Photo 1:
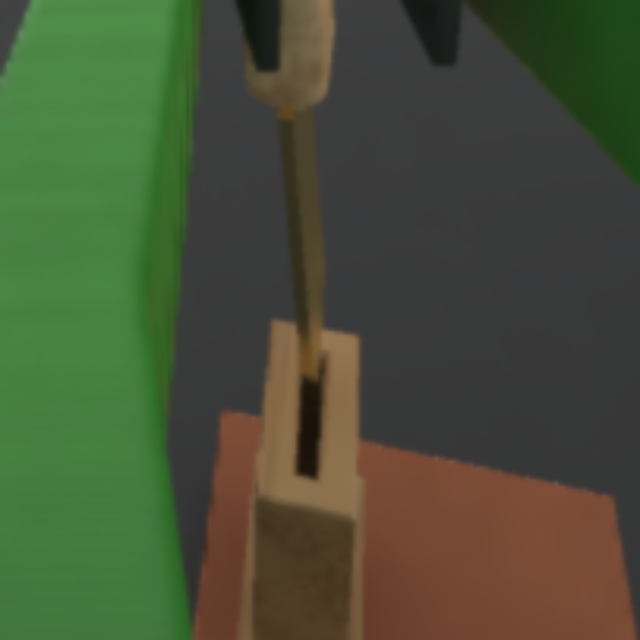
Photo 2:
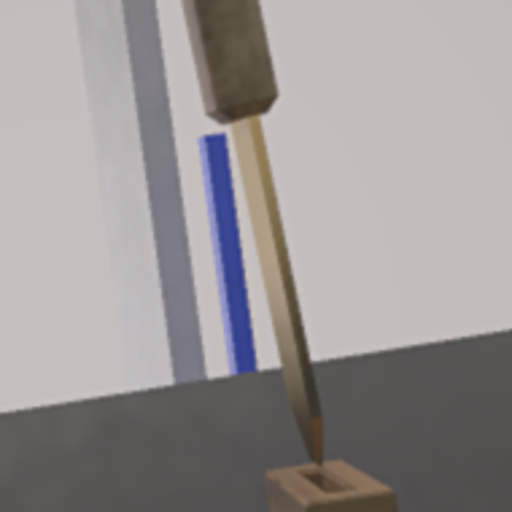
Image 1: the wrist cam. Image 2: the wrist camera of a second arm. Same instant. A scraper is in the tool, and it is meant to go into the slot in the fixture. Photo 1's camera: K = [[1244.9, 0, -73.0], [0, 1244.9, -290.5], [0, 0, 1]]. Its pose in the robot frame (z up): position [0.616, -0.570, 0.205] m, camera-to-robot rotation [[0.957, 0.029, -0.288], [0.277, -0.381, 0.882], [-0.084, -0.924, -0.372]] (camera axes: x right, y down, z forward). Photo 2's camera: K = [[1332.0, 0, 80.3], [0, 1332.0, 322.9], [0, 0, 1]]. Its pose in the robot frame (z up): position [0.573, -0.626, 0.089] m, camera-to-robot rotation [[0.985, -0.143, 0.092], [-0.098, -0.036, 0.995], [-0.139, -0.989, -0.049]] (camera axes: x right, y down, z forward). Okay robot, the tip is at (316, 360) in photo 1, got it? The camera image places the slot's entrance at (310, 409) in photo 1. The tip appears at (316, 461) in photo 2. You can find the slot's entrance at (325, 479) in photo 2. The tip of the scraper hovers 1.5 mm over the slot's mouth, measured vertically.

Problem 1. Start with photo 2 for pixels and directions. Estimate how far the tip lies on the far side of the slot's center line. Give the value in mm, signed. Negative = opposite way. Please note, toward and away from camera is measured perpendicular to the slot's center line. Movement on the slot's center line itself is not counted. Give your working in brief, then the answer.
Photo 2: tip at (316, 461), slot at (325, 479)
Photo 1: tip at (316, 360), slot at (310, 409)
Let g be the gap along the axis, d the offset away from photo 2's camera, and s the offset to the right in photo 2
s ≈ -0.9 mm
In photo 2 it looks 2.7 mm out along the axis: 0.98 g + 0.19 d = 2.7
In photo 1 it looks 6.1 mm out along the axis: 0.63 g + 0.75 d - 0.17 s = 6.1
Solving: g = 1.5 mm, d = 6.7 mm
So: 6.7
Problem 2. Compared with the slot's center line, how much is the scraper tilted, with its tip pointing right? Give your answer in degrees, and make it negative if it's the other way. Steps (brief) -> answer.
Tip at (316, 461)
50 mm back along its center line: (244, 119)
If it were straight, that would be at (270, 116)
The difference has a component of 26.2 px left
At about 7.14 px/mm, that's 26.2 / 7.14 = 3.7 mm
Its rear end leans asin(3.7 / 50) = 4° that way, so its tip points right
So: 4
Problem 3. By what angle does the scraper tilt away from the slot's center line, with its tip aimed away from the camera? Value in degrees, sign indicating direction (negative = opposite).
4
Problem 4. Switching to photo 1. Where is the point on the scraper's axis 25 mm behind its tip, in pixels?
(305, 223)
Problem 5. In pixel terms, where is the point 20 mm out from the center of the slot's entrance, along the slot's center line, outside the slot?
(315, 297)
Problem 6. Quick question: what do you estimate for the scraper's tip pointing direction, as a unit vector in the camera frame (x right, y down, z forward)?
[0.18, 0.91, 0.38]
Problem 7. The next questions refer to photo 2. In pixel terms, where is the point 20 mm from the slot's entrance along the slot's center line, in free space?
(306, 337)
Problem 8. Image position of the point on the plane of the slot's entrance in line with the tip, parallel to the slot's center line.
(317, 471)
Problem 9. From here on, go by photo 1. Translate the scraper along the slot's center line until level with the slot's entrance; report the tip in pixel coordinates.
(316, 369)
